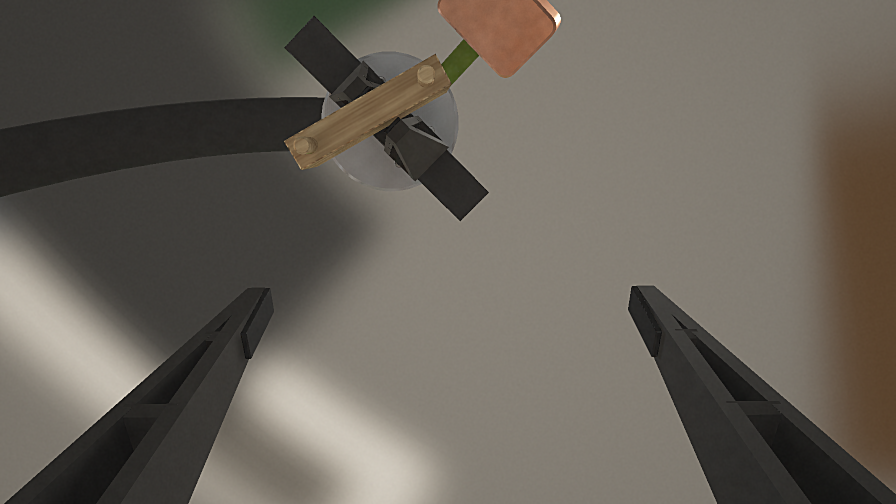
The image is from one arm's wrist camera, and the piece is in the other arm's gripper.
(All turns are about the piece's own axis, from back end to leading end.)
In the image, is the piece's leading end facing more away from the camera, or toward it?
toward

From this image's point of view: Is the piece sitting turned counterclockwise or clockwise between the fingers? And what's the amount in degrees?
16° clockwise
